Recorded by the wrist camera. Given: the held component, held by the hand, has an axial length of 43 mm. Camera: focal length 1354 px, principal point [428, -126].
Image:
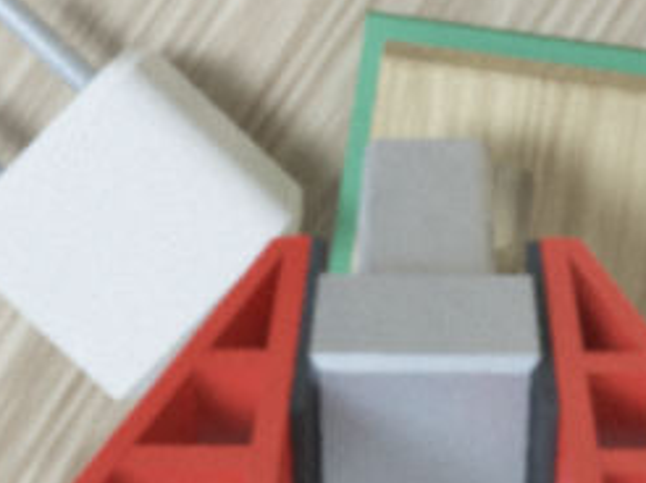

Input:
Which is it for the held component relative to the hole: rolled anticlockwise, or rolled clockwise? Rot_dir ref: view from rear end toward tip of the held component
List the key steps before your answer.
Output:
Across its tip, its midline runs from [369, 187] to [482, 188]
Matched to the hole, that would run from [370, 180] to [482, 194]
So it's rolled about 8° anticlockwise
Answer: anticlockwise
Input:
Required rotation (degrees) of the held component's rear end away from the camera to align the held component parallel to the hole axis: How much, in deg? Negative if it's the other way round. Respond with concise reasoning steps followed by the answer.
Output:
Tip at [426, 187]
30 mm back along its center line: [425, 356]
If it were straight, that would be at [433, 265]
The difference has a component of 95.5 px further from the camera
At about 9.52 px/mm, that's 95.5 / 9.52 = 10.0 mm
Its rear end leans asin(10.0 / 30) = 19° that way, so its tip points nearer to the camera
Answer: -19
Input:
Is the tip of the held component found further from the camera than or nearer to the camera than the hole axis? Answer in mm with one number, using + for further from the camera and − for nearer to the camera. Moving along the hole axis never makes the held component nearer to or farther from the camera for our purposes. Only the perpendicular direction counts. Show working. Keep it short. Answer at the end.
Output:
Tip at [426, 187], hole at [468, 219]
Gap along the axis ≈ 11.1 mm
Pushed straight in, it lands at [424, 165]
Its miss has a component of 60.1 px nearer to the camera
Scale that way ≈ 7.42 px/mm
Offset = 60.1 / 7.42 = 8.1 mm
Answer: -8.1
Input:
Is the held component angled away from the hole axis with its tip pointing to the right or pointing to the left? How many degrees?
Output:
right, 4 deg
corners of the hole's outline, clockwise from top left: [416, 150], [538, 167], [520, 287], [399, 271]
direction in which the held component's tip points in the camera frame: [0.00, -0.37, 0.93]
